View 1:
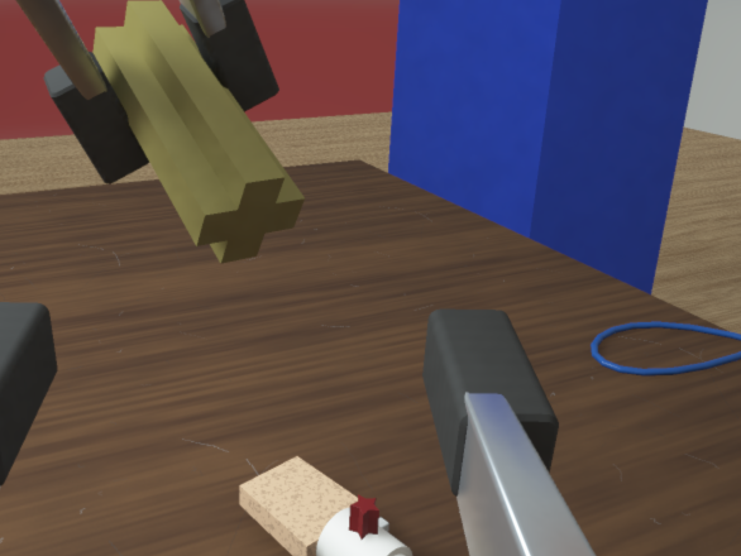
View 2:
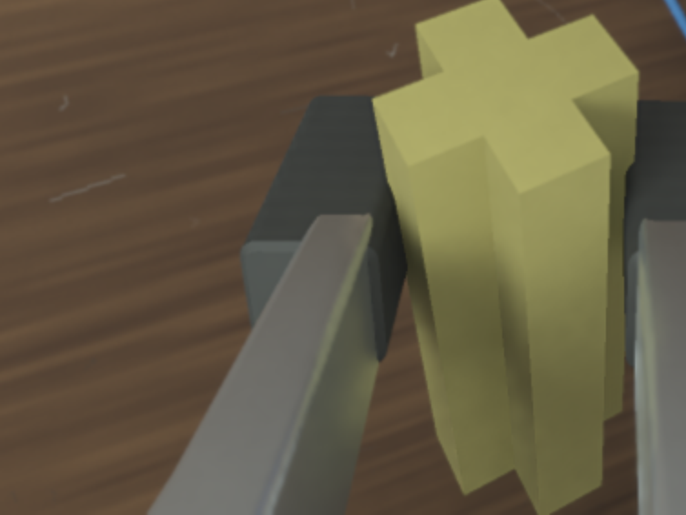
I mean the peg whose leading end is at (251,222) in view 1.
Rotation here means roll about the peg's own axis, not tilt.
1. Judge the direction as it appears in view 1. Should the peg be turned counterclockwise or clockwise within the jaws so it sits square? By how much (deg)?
30° counterclockwise

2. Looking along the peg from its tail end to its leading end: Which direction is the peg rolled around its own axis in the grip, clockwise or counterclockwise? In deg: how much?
30° counterclockwise
